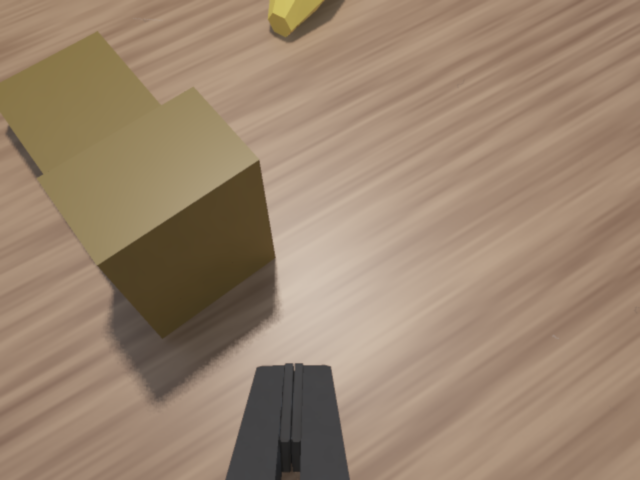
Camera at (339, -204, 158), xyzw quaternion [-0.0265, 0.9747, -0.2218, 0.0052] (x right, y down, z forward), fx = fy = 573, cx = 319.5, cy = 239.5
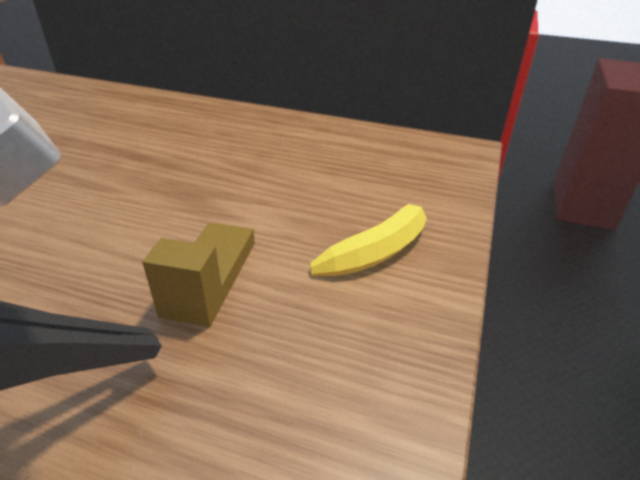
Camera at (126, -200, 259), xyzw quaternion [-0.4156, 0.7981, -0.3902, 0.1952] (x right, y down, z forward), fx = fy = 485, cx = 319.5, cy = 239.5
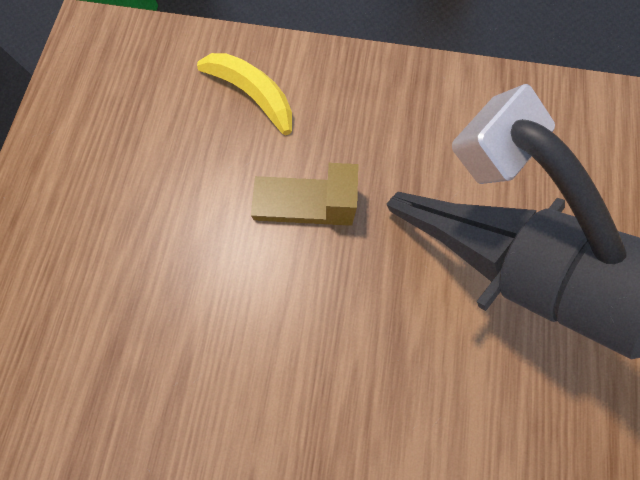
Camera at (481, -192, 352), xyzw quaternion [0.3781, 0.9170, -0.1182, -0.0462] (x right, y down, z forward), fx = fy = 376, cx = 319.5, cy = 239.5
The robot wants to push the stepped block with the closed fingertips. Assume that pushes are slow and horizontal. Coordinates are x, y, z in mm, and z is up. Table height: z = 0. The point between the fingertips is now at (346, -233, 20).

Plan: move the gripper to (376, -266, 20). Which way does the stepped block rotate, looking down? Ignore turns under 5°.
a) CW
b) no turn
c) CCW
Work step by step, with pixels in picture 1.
The push goes from (294, 377) to (189, 247).
In picture 1, it goes mostly up.
The center of mass is at (141, 184).
The push's line passes through the center of mass.
Pushing up, through the center of mass, slides it with almost no turn.
Answer: b
